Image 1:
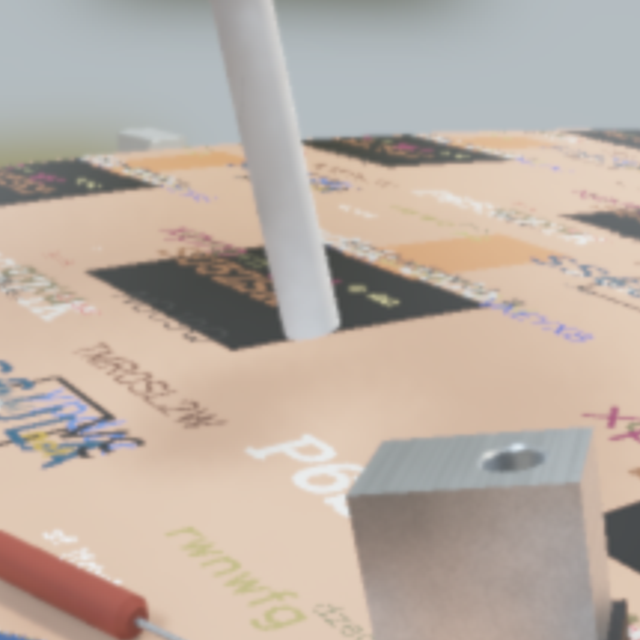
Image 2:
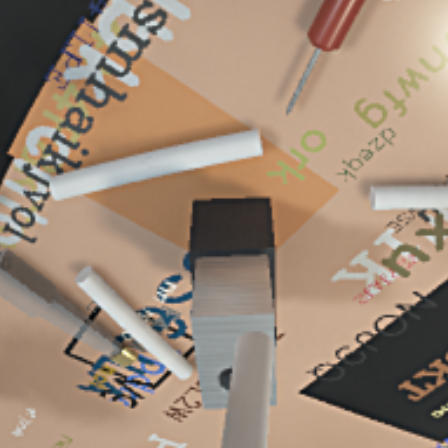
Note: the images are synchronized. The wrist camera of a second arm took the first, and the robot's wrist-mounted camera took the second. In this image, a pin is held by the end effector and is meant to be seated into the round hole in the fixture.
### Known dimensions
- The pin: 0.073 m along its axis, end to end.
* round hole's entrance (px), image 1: (513, 458)
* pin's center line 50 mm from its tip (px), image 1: (244, 15)

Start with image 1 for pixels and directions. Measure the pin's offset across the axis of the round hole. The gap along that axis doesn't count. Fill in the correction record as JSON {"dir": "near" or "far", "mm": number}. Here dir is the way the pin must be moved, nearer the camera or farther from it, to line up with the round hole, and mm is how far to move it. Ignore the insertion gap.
{"dir": "near", "mm": 14.1}

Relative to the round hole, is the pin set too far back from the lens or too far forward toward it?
Too far back from the lens, 14.1 mm.
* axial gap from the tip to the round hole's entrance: 21.5 mm
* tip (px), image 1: (312, 328)
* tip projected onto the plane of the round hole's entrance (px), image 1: (336, 456)
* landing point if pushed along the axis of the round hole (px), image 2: (251, 294)

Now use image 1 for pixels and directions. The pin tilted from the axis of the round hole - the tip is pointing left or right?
right

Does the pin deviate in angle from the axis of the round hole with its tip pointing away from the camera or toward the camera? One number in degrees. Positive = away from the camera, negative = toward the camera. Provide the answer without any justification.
7

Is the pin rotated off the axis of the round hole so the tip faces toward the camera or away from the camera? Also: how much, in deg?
away, 7°
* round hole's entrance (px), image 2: (235, 381)
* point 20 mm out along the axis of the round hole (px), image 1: (496, 331)
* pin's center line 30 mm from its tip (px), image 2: (244, 444)
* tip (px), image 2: (255, 345)
